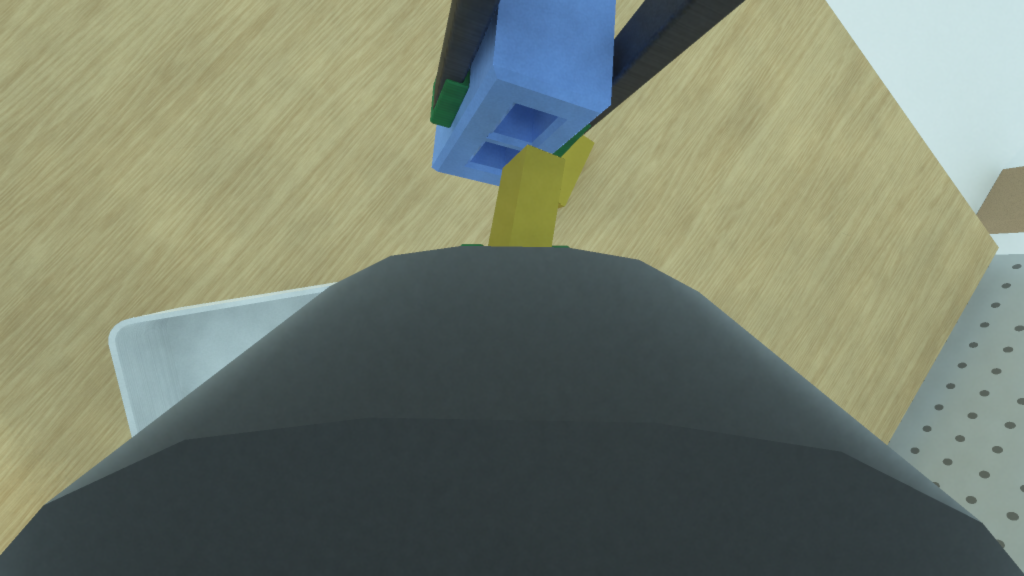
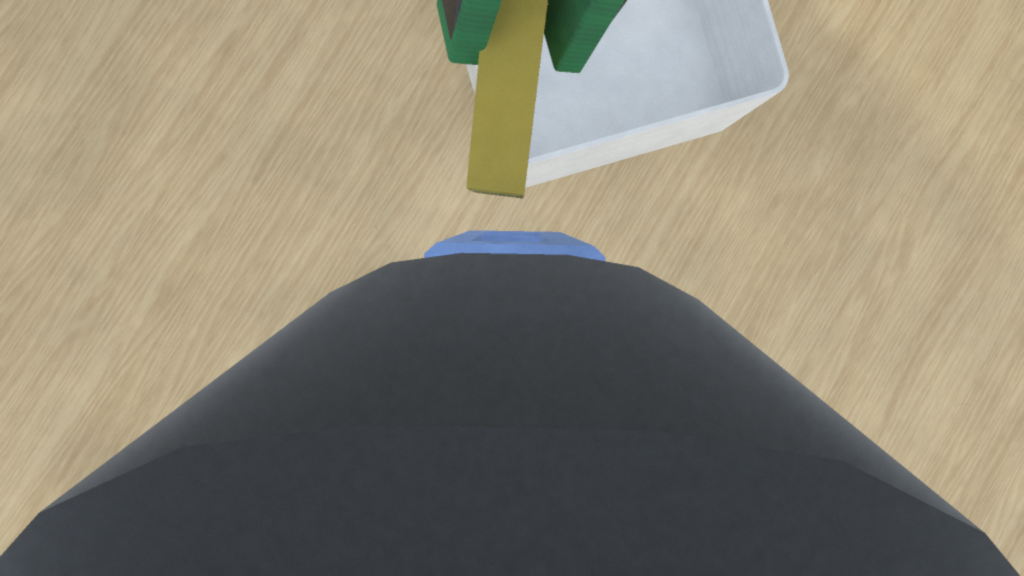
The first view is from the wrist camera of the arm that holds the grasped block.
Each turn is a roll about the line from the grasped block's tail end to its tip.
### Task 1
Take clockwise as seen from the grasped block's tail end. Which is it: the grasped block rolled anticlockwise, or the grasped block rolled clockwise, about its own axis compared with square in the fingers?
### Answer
Clockwise
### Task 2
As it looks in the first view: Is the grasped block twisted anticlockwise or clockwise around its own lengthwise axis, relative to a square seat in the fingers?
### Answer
Clockwise
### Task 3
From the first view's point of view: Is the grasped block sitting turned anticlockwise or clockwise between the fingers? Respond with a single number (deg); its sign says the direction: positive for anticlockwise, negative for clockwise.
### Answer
-24.2
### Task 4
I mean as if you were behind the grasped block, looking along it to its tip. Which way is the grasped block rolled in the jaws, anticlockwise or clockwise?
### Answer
Clockwise
